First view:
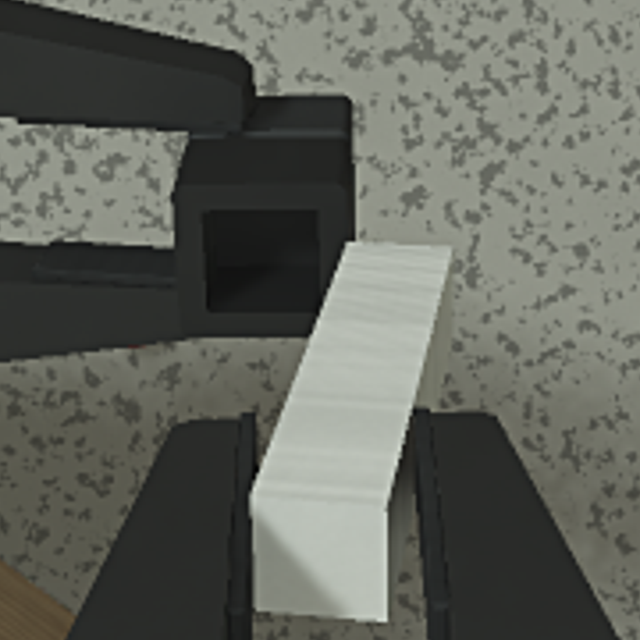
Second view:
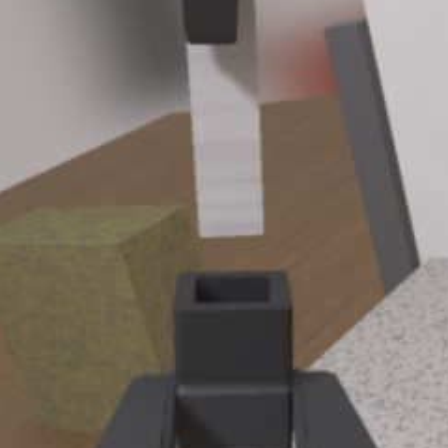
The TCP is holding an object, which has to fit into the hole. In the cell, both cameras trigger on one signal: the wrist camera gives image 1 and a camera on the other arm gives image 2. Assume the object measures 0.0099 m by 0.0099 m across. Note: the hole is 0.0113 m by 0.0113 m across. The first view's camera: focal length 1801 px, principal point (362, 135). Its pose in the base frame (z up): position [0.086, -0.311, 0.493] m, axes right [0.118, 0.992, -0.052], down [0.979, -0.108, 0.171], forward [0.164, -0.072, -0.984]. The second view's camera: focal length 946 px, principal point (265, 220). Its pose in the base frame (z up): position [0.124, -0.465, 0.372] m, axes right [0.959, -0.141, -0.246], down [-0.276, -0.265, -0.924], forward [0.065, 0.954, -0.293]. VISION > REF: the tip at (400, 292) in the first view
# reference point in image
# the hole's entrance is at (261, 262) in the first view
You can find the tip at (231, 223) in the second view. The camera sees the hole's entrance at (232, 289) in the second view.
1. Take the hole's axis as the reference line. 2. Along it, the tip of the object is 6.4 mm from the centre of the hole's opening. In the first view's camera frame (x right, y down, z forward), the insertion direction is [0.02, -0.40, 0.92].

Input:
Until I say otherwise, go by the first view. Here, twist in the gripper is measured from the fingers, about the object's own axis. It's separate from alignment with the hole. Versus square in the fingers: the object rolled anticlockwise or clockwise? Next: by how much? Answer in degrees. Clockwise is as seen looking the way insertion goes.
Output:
0°
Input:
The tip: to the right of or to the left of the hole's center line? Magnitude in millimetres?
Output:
right, 13.5 mm
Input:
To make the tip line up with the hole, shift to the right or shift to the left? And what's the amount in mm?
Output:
left, 13.5 mm
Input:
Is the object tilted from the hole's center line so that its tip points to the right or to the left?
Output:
right
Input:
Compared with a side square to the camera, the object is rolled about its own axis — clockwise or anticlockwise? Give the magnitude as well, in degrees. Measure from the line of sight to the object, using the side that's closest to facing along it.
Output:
anticlockwise, 16°
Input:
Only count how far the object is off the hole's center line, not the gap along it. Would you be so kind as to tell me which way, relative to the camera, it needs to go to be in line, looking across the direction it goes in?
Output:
Away from the camera
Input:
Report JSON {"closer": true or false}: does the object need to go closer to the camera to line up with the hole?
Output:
{"closer": false}
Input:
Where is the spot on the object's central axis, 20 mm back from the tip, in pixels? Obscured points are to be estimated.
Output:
(368, 400)
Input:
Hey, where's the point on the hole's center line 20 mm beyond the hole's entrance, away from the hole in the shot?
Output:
(245, 369)
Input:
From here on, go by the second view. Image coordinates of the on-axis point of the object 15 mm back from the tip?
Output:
(226, 133)
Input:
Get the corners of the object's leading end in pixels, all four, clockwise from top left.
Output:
(201, 212), (261, 209), (263, 234), (199, 237)
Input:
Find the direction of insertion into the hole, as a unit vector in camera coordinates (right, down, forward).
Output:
[0.01, 0.96, 0.27]
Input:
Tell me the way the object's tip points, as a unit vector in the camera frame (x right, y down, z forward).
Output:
[0.03, 0.92, 0.40]
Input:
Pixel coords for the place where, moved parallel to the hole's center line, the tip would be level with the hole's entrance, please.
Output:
(232, 260)
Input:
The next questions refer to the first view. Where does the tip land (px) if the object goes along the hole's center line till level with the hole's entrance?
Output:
(400, 260)
